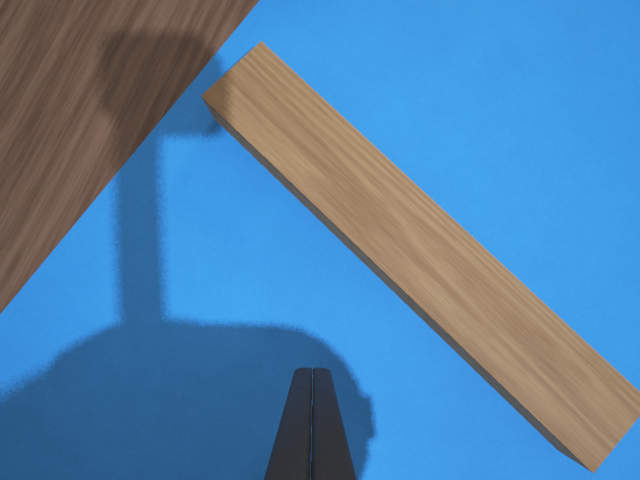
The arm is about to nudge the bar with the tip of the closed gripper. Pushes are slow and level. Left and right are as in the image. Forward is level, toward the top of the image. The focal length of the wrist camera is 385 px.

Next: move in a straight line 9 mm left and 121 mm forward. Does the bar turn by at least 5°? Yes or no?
Yes
